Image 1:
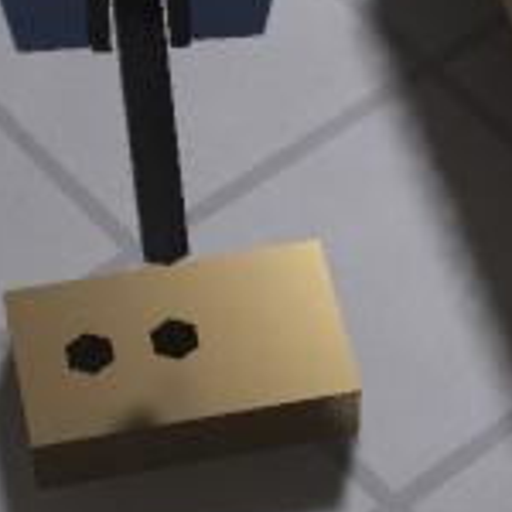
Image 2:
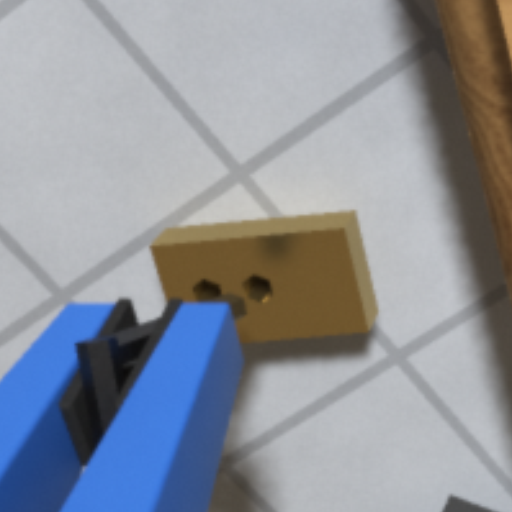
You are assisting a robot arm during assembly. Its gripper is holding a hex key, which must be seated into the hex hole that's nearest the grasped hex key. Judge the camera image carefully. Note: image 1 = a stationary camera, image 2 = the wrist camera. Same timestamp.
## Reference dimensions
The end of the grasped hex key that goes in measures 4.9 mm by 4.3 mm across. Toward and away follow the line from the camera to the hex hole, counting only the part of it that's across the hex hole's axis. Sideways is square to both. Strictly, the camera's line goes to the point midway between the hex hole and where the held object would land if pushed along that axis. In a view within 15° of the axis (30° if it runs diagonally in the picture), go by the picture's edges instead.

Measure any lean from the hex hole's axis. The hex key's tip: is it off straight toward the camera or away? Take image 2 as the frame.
Away, by 12.8°.

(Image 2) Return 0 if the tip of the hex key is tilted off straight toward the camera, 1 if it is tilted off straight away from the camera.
1

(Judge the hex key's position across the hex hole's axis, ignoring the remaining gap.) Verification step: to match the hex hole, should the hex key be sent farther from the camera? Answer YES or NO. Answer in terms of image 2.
YES

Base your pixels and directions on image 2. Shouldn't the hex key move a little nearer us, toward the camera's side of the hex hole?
No

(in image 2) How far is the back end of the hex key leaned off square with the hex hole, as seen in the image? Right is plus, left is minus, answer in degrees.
-12.3°

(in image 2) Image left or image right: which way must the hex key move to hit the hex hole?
Image right

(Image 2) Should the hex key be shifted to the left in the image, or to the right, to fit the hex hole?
It should be shifted to the right.

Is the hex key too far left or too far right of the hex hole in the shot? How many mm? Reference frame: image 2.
Left, 1.5 mm
